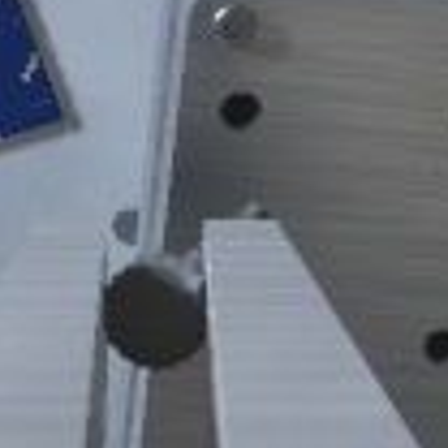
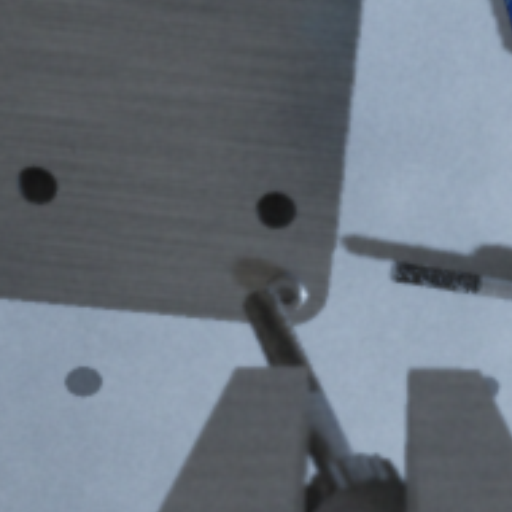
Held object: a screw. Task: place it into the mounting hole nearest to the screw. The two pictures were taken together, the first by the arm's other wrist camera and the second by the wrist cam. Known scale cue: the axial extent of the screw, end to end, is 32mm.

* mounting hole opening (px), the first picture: (241, 111)
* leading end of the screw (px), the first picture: (253, 221)
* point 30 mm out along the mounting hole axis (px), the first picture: (255, 218)
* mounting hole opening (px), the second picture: (276, 210)
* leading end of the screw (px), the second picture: (260, 301)
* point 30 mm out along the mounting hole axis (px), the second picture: (259, 337)
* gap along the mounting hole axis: 26.1 mm
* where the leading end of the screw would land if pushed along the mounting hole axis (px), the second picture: (275, 195)
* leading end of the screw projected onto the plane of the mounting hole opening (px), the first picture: (241, 127)
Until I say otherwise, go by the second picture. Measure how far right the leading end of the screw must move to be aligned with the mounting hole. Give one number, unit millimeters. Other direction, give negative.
0.4
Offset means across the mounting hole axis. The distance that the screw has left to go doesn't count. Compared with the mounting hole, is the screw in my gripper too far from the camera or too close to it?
It's too close to the camera.
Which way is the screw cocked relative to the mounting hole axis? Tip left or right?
left
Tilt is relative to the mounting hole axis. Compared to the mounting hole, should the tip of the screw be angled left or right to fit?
Right.
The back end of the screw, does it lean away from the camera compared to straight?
Yes
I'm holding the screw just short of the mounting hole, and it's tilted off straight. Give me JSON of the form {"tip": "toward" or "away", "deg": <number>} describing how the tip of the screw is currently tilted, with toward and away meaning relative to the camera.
{"tip": "toward", "deg": 6}
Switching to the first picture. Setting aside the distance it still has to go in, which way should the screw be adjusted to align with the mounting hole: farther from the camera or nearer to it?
Nearer
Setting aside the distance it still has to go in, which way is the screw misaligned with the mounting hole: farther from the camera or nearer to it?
Farther
